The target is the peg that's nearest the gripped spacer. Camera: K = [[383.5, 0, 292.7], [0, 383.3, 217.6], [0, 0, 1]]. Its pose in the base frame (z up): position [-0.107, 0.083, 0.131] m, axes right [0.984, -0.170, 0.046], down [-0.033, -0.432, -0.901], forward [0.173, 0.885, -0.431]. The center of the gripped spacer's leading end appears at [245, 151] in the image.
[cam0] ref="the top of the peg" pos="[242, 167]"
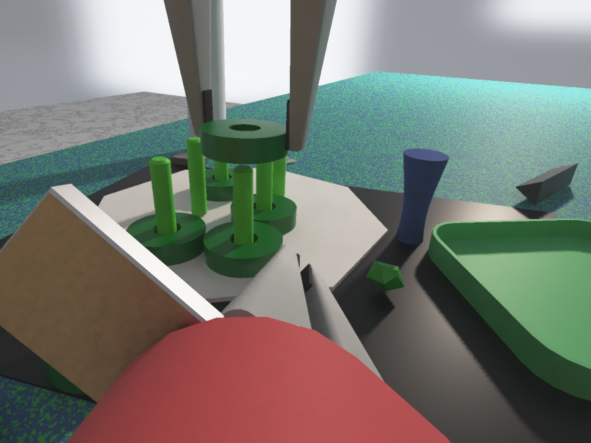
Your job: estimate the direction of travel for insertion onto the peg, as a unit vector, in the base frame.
[0.00, 0.00, -1.00]

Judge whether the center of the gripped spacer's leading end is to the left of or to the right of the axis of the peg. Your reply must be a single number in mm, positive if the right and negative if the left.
1.3

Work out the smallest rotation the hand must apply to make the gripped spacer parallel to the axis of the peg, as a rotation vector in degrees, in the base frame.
[0, 0, 0]

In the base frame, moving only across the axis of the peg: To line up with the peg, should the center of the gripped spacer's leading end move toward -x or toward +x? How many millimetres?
1.4 mm -x

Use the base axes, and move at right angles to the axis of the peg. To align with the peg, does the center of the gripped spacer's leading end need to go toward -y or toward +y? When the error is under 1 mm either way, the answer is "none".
-y
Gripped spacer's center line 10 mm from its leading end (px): [245, 133]
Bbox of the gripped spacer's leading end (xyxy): [201, 140, 288, 164]
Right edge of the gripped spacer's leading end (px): [287, 151]
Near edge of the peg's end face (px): [243, 169]
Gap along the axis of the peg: 8.5 mm
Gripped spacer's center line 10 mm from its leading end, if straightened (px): [245, 133]
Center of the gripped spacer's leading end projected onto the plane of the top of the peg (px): [245, 165]
